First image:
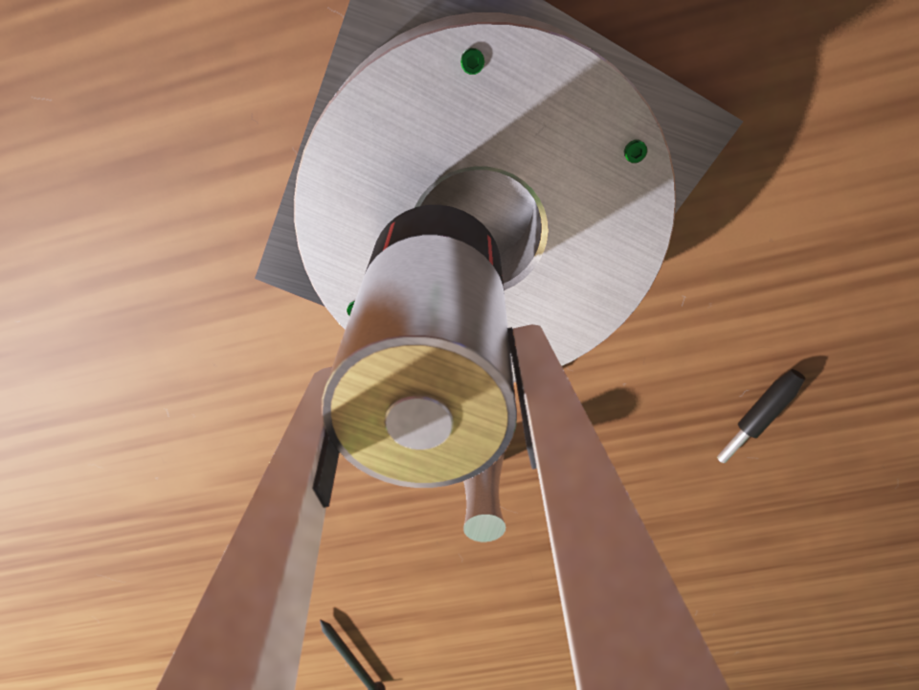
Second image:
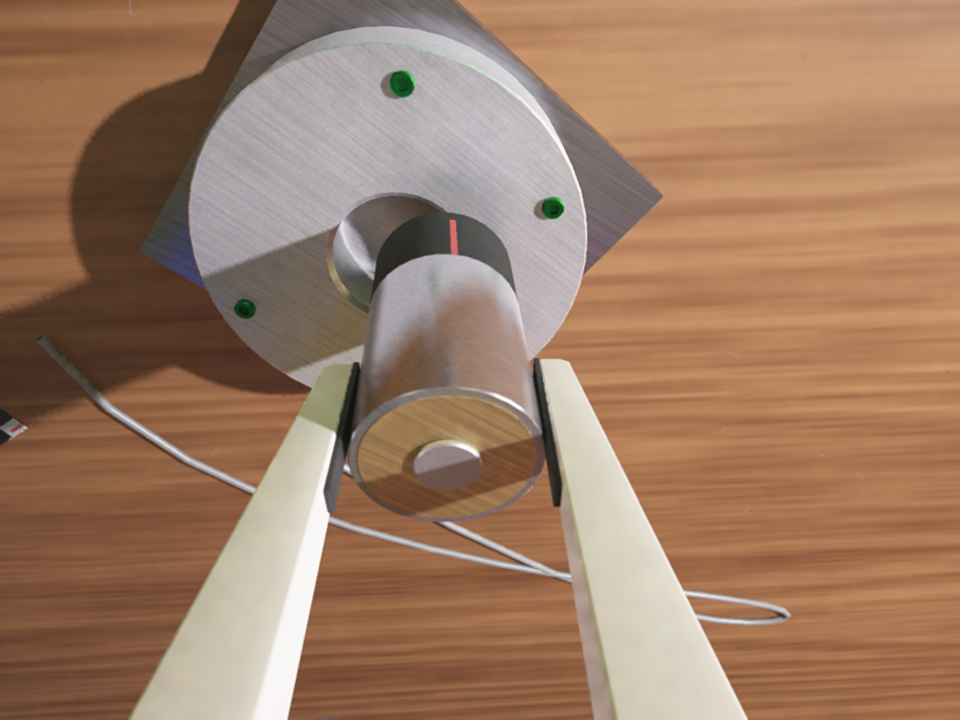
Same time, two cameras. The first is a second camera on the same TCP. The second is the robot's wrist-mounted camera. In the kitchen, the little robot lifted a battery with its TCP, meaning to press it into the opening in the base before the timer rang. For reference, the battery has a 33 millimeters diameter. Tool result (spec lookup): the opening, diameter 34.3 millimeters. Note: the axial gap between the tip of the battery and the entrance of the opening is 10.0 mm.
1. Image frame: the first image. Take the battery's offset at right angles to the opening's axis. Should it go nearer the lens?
Yes
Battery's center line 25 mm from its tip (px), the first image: (431, 314)
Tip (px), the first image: (436, 266)
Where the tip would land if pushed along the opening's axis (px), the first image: (437, 249)
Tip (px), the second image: (443, 274)
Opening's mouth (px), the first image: (478, 235)
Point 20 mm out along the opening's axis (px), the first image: (481, 269)
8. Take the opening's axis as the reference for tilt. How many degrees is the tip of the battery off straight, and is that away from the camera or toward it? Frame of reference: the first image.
2°, away from the camera
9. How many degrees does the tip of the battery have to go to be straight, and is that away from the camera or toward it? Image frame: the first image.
2°, toward the camera
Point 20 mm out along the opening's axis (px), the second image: (393, 301)
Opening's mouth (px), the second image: (399, 261)
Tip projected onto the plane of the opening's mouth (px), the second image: (444, 255)
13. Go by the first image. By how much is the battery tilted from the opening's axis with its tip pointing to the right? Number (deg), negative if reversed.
2
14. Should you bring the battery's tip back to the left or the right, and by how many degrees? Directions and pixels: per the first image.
The left, 2°
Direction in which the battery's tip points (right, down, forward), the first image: [0.01, -0.54, 0.84]
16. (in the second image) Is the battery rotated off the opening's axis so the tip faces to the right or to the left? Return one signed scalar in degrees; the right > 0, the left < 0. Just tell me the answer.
-1
